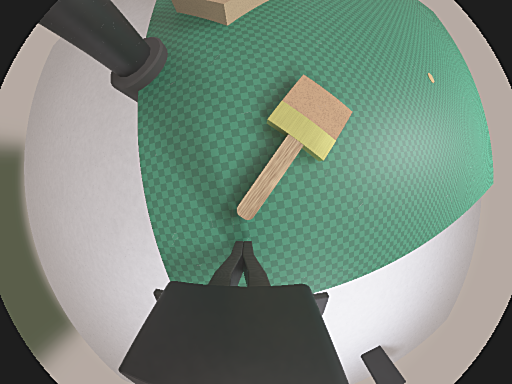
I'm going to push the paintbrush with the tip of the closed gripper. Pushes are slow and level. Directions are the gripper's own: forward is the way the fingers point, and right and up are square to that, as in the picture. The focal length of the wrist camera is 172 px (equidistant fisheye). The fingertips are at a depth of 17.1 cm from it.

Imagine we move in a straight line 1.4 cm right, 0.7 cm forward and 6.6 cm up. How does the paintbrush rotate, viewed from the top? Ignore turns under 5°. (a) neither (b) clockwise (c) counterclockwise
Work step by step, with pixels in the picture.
The push goes from [243, 250] to [257, 185].
In the picture, it goes mostly up.
The center of mass is at [300, 133].
The push's line passes left of the center of mass.
Pushing up, left of the center of mass, turns it clockwise.
Answer: b
